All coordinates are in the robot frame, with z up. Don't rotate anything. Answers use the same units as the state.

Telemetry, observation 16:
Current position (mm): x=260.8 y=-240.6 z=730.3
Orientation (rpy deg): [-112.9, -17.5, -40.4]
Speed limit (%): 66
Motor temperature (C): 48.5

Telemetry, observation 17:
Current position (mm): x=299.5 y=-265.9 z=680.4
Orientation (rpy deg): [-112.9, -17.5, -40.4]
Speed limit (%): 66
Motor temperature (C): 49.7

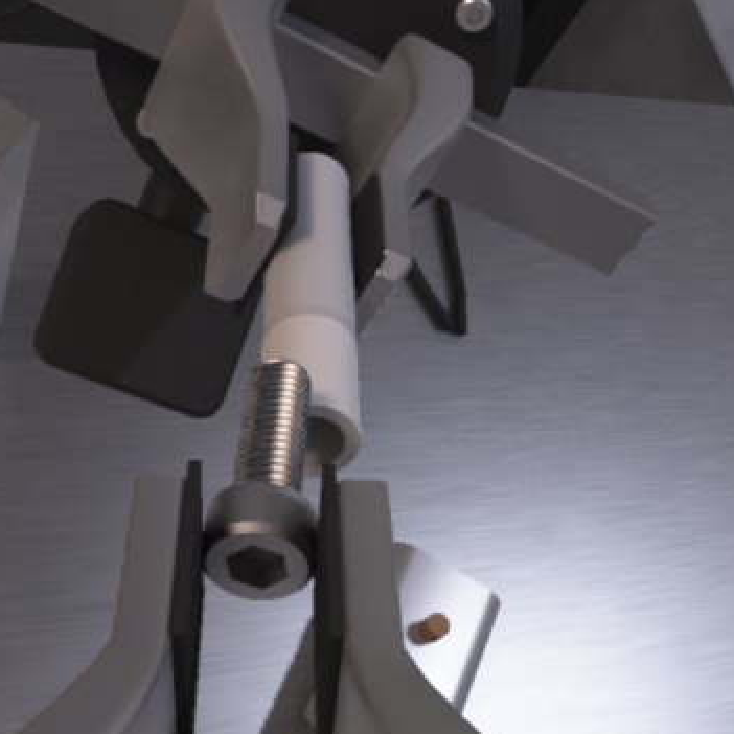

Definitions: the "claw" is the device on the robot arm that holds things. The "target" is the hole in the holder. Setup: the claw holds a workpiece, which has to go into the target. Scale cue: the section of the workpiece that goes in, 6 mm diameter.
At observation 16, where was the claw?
x=260.8 y=-240.6 z=730.3

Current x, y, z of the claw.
x=299.5 y=-265.9 z=680.4

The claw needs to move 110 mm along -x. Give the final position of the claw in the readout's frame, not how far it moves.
x=189.5 y=-265.9 z=680.4

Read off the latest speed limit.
66%
